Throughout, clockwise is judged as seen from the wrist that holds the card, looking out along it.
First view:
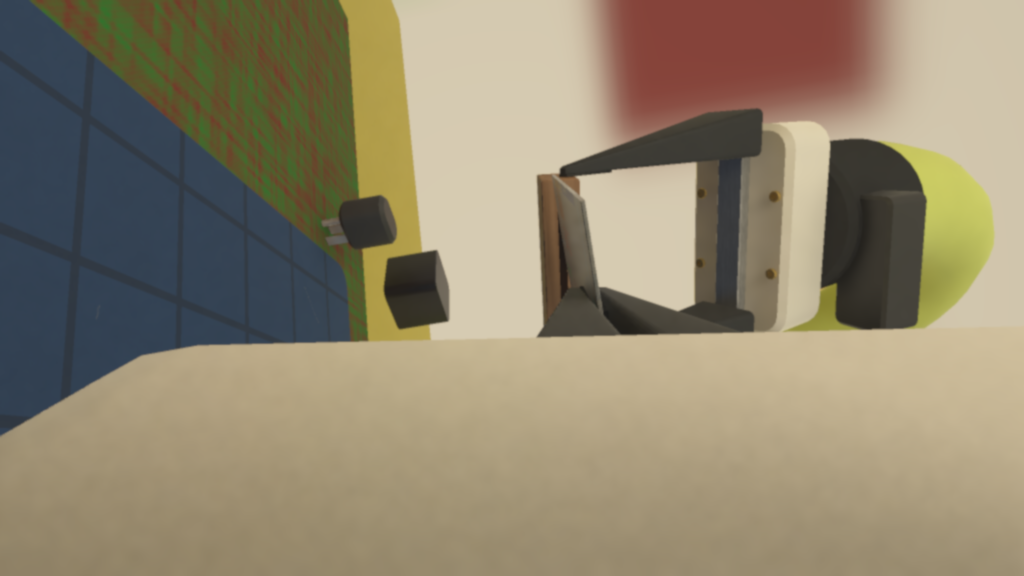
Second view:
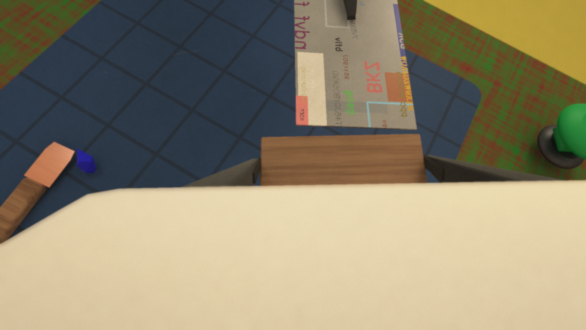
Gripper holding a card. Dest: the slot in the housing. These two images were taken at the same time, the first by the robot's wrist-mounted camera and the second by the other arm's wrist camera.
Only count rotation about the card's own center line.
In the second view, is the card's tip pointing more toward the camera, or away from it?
toward
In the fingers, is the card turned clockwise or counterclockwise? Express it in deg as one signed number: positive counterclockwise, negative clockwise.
9
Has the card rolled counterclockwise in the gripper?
yes
